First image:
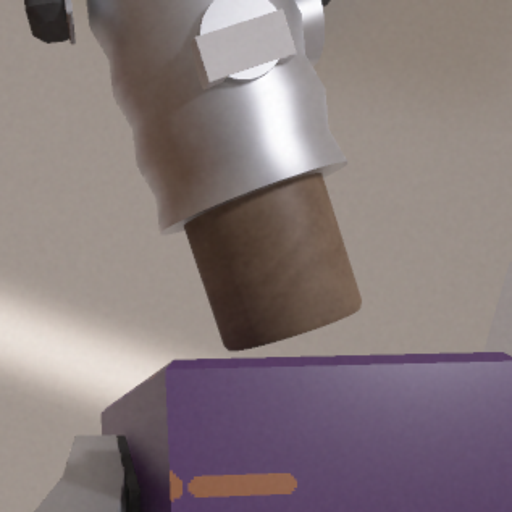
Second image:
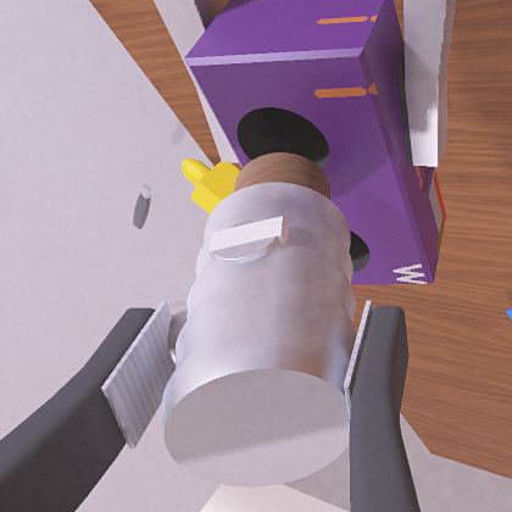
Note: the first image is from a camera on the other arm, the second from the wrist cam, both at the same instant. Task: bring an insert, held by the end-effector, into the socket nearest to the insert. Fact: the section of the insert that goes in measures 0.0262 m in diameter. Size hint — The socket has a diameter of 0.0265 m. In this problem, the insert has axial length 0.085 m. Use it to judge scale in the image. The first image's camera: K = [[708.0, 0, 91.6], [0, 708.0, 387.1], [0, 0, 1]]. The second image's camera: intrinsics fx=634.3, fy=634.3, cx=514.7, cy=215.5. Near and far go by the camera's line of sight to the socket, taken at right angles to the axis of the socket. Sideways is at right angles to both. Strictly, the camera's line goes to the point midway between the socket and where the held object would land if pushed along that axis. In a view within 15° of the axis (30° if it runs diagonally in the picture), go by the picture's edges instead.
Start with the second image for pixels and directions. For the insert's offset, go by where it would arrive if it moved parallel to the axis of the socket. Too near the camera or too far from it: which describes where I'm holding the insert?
Too far from it.
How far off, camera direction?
7 mm too far from the camera.
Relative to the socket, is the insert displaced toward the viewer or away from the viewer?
Away from the viewer
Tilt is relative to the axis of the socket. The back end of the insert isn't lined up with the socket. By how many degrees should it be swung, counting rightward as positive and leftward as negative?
-9°
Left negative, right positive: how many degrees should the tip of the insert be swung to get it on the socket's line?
9°
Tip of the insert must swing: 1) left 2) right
2
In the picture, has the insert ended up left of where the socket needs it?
No
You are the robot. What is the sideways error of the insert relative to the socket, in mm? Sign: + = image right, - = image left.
+5 mm
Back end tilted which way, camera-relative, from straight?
Toward the camera.
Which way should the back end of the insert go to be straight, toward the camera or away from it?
Away from the camera, by 18°.
